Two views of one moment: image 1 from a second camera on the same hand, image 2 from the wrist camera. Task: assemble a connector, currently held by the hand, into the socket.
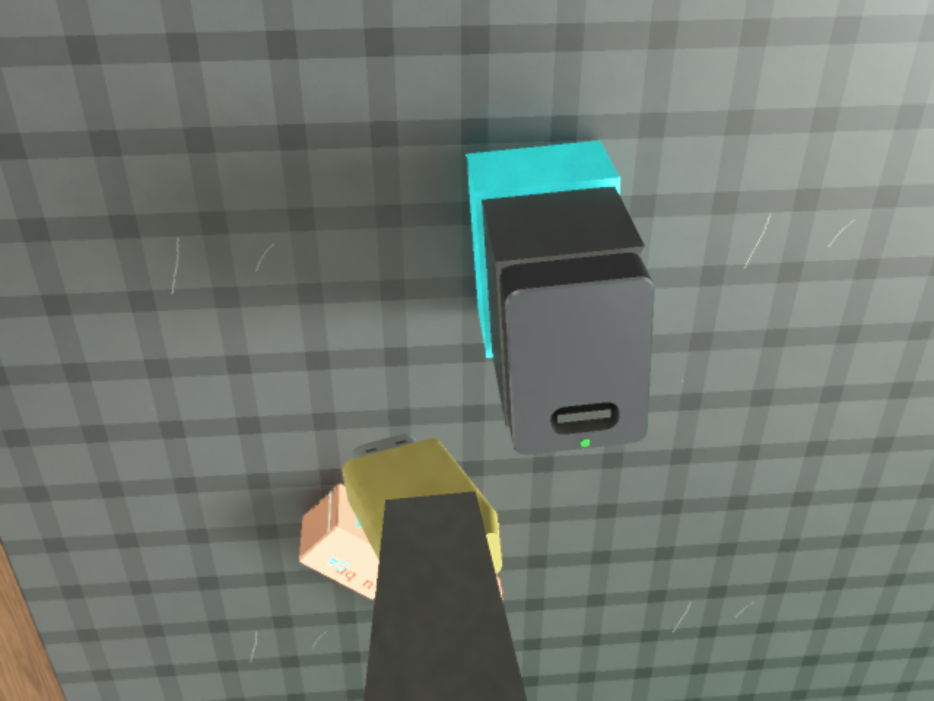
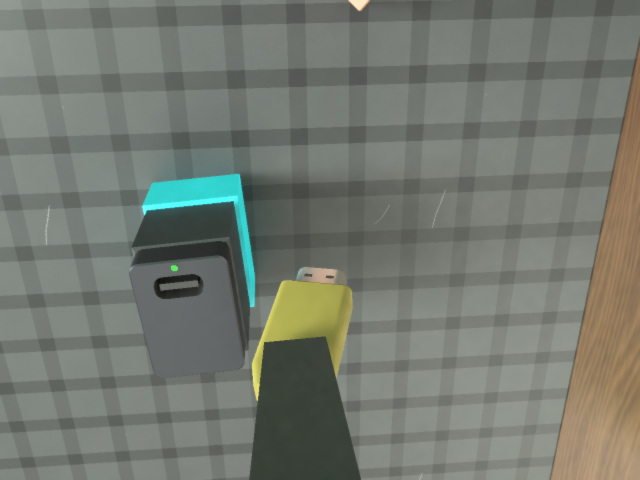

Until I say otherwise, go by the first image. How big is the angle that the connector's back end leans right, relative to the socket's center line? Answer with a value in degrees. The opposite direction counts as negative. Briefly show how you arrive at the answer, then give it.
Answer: Tip at (383, 454)
10 mm back along its center line: (397, 475)
If it were straight, that would be at (384, 487)
The difference has a component of 15.1 px right
At about 4.96 px/mm, that's 15.1 / 4.96 = 3.0 mm
Its back end leans asin(3.0 / 10) = 17° that way, so its tip points left
Final answer: +17

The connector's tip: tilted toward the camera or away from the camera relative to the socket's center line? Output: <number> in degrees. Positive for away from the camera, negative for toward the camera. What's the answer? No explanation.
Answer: +12

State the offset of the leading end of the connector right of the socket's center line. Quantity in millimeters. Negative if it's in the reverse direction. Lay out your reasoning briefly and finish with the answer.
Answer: Tip at (383, 454), socket at (585, 418)
Gap along the axis ≈ 4.0 mm
Pushed straight in, it lands at (383, 441)
Its miss has a component of 203.0 px left
Scale that way ≈ 4.66 px/mm
Offset = 203.0 / 4.66 = 43.6 mm
Final answer: -43.6

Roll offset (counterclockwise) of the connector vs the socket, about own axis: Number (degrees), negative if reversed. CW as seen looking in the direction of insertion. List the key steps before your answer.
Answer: Across its tip, its midline runs from (350, 463) to (416, 445)
Matched to the socket, that would run from (350, 463) to (416, 444)
So it's rolled about 1° clockwise
Final answer: -1

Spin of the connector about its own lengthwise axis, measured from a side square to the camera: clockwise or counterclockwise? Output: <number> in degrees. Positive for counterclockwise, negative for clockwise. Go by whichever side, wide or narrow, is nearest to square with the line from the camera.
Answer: -21
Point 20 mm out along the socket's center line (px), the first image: (604, 482)
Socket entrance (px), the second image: (178, 286)
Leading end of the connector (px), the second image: (322, 276)
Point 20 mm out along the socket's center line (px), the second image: (169, 323)
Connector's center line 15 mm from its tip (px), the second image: (311, 312)
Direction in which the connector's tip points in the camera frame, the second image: [0.20, -0.63, 0.75]
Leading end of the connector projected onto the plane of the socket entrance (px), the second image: (321, 270)
